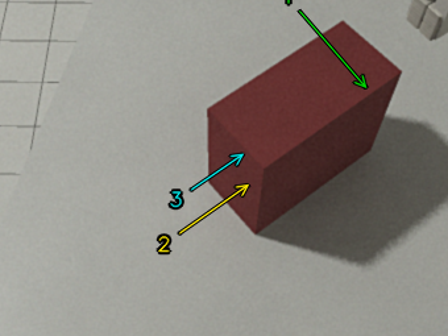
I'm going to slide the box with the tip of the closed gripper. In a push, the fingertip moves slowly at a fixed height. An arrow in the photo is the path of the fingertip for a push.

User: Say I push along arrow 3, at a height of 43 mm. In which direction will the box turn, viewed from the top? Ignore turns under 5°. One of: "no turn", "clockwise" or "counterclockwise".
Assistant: no turn
